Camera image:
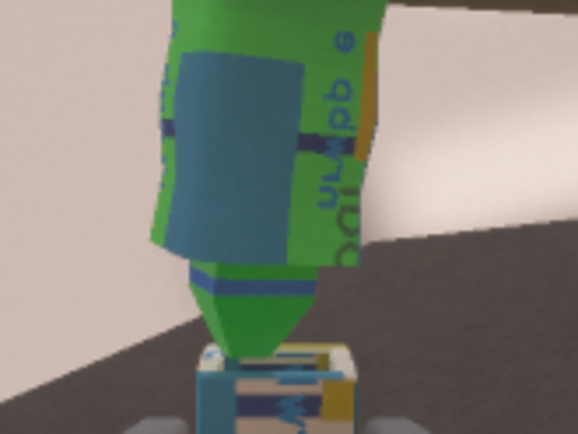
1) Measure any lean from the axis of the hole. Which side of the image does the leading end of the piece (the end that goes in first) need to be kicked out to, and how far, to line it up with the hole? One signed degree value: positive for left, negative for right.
-6°
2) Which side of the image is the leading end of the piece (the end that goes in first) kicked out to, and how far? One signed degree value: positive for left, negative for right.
6°
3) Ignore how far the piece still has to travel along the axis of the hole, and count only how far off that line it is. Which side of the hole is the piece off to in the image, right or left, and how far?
Left, 4 mm
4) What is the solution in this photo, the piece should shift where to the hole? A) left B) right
B
